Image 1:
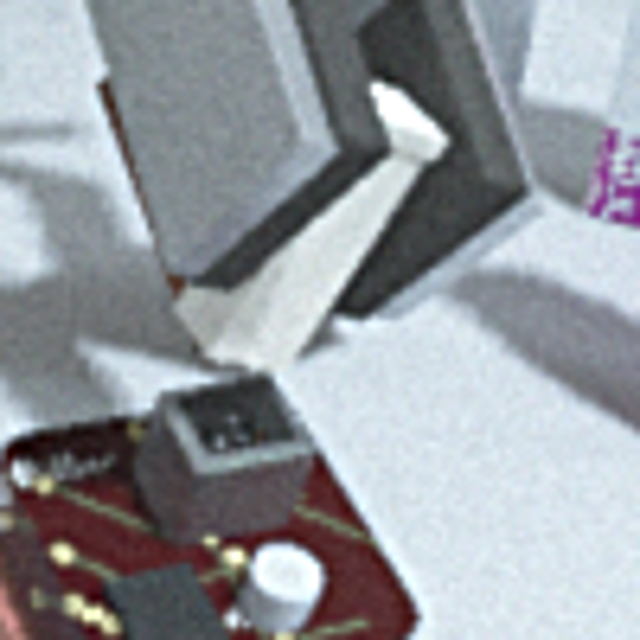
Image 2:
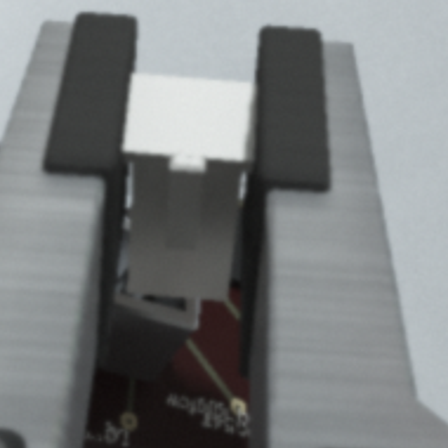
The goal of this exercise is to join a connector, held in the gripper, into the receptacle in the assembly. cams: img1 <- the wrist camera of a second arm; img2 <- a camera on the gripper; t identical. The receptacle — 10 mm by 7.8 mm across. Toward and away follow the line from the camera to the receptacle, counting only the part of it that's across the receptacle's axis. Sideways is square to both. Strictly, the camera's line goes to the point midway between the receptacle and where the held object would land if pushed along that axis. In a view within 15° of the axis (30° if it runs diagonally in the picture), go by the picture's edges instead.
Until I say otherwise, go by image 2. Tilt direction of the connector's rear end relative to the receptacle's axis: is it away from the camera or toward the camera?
toward
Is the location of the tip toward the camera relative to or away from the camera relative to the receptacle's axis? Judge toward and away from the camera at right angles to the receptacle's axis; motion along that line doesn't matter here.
toward
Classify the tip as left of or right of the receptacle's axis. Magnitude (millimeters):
right, 3 mm
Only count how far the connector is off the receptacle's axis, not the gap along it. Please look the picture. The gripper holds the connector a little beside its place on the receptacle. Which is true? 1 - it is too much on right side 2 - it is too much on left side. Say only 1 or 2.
1
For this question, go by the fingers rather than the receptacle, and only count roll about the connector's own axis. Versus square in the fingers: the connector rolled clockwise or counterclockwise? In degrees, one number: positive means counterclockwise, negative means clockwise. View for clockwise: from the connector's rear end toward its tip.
-1
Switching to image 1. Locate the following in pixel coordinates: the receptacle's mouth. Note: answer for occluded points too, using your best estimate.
(237, 418)
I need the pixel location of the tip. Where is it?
(228, 343)
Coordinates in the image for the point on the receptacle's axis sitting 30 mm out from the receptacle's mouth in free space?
(327, 165)
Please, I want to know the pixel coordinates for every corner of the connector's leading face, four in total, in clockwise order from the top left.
(171, 311), (248, 327), (284, 374), (206, 359)
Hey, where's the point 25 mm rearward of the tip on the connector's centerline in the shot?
(373, 111)
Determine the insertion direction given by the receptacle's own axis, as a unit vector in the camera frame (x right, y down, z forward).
[-0.14, 0.60, 0.79]
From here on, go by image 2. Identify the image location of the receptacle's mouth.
(143, 266)
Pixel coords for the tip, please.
(180, 263)
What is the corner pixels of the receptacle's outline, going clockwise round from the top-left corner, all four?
(101, 221), (189, 247), (185, 311), (95, 286)
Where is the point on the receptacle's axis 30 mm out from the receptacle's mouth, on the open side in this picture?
(268, 95)
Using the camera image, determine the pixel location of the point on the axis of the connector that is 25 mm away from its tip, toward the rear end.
(191, 121)
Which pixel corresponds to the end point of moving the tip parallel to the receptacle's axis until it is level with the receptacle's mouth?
(153, 299)
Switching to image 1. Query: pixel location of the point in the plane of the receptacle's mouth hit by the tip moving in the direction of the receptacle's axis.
(210, 395)
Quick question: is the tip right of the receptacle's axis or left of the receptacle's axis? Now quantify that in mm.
left, 3 mm
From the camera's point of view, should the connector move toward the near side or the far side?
Toward the near side.
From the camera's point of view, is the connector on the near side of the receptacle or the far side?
The far side.
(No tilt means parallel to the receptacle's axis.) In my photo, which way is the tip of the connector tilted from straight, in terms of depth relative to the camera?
Toward the camera
